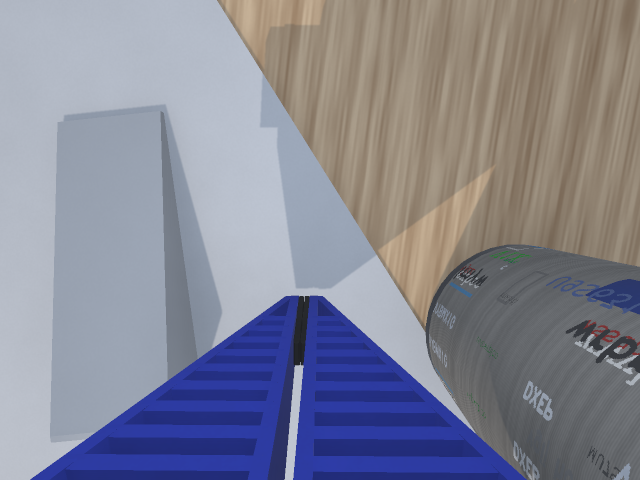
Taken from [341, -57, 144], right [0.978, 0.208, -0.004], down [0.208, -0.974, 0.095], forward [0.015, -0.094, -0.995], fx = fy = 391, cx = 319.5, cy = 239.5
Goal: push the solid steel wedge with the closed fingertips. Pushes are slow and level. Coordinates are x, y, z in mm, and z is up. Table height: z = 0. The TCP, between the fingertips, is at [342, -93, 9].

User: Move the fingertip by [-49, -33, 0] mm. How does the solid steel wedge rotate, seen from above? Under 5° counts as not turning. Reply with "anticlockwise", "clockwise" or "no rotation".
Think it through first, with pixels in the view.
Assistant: The push goes from [304, 305] to [150, 365].
In the view, it goes mostly left.
The center of mass is at [125, 302].
The push's line passes below the center of mass.
Pushing left, below the center of mass, turns it clockwise.
Answer: clockwise
